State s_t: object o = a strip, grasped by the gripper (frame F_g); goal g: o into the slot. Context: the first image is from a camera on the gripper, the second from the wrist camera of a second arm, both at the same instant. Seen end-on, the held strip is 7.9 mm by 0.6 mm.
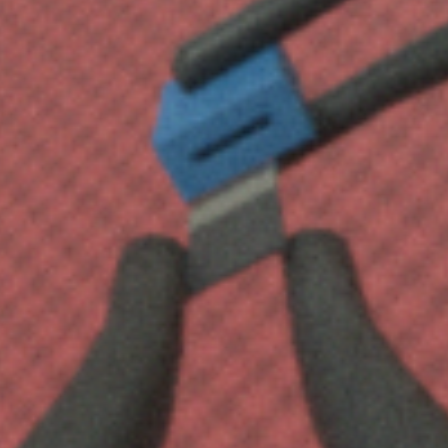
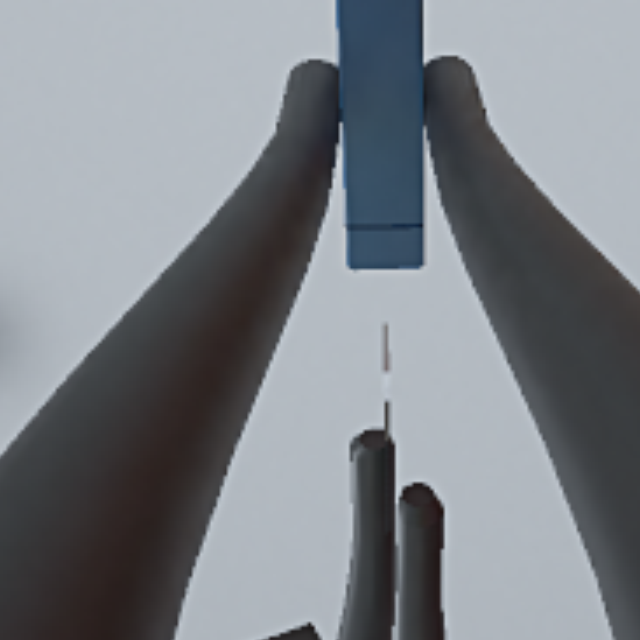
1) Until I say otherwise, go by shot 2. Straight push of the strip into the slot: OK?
Yes. It's lined up and straight, so guide it straight in.

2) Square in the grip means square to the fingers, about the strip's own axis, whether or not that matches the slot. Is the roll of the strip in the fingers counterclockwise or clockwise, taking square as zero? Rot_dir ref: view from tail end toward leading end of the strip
Counterclockwise
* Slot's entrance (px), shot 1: (233, 140)
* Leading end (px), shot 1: (232, 181)
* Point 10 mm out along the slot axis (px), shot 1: (234, 165)
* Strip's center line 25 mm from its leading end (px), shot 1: (236, 267)
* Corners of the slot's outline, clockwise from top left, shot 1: (192, 156), (269, 115), (274, 124), (197, 165)
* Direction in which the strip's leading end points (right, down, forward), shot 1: [0.01, -0.12, 0.99]
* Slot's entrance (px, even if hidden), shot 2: (385, 226)
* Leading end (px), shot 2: (386, 348)
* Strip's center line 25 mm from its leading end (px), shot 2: (388, 502)
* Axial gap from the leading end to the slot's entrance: 16.1 mm
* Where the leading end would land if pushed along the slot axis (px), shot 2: (383, 226)
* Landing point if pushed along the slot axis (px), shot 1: (231, 139)

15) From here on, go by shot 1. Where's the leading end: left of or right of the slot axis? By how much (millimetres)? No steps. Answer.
Left, 0.2 mm
